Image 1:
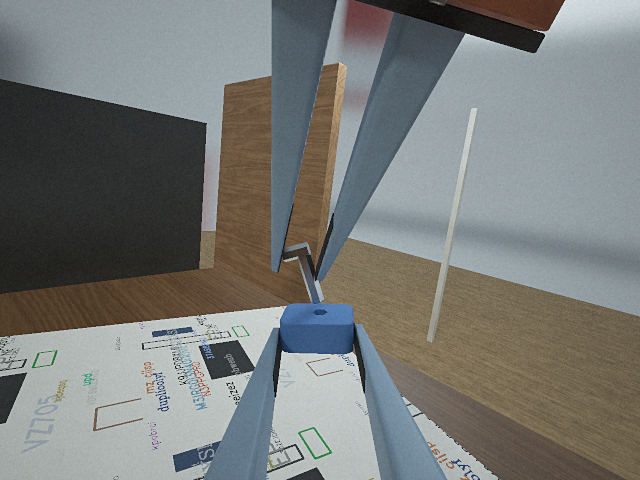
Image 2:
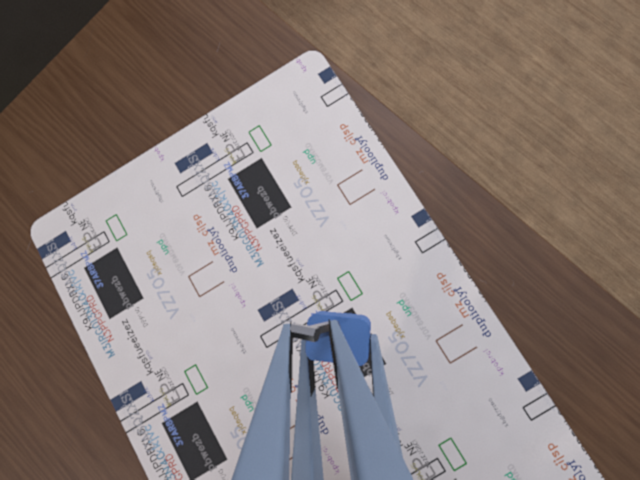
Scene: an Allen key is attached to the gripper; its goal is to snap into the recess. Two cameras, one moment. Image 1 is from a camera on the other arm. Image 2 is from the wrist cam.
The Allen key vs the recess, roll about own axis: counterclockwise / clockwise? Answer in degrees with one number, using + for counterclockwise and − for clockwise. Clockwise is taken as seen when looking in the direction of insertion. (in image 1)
-1
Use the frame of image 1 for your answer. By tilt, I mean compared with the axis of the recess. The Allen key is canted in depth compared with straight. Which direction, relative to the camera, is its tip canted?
Toward the camera
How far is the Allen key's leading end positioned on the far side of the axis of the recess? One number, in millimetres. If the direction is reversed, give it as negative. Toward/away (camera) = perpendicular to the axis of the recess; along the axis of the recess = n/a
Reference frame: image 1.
7.2
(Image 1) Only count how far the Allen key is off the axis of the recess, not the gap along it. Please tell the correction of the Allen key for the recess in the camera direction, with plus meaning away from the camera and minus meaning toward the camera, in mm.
-7.2 mm
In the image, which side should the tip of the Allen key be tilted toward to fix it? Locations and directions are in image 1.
Left
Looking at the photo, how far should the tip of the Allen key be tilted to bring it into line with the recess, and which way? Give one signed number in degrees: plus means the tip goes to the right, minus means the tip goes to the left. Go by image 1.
-16°
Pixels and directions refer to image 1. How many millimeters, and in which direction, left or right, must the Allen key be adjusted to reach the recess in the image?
1.1 mm, right
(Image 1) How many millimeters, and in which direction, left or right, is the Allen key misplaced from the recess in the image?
1.1 mm, left
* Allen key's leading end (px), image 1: (317, 301)
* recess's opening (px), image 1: (320, 312)
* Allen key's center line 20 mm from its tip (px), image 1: (307, 268)
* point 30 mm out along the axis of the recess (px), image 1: (319, 259)
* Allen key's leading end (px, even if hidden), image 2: (335, 326)
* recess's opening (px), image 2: (338, 337)
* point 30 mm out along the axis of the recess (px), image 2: (329, 349)
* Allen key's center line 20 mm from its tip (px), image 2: (320, 330)
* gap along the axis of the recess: 3.3 mm
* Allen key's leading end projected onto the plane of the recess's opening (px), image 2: (336, 325)
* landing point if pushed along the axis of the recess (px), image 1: (318, 307)
